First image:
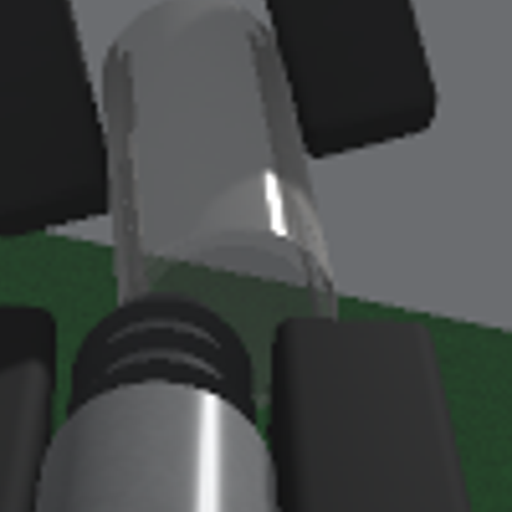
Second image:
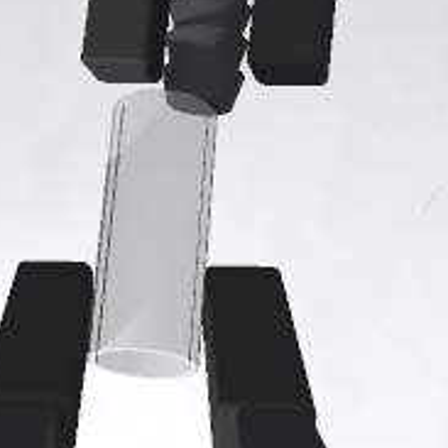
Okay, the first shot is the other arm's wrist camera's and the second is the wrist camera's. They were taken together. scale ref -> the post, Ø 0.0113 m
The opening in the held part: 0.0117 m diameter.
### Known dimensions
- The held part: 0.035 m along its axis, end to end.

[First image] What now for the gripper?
Tilt the held part's tail end 4° to the right and 10° away from the viewer, pivoting on its leading end. Move the held part 4.2 mm to the left and 1.4 mm away from the viewer. Then push it straight on.
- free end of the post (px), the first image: [163, 355]
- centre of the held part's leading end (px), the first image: [230, 324]
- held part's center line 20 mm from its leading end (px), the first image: [207, 173]
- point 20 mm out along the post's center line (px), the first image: [168, 245]
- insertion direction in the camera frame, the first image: [-0.03, 0.39, -0.92]
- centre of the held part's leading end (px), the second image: [165, 114]
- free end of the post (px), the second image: [199, 105]
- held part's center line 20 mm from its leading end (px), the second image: [152, 253]
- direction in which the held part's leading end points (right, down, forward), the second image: [0.10, -0.93, 0.34]
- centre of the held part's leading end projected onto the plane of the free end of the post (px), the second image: [166, 101]
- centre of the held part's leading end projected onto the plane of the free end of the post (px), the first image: [230, 335]
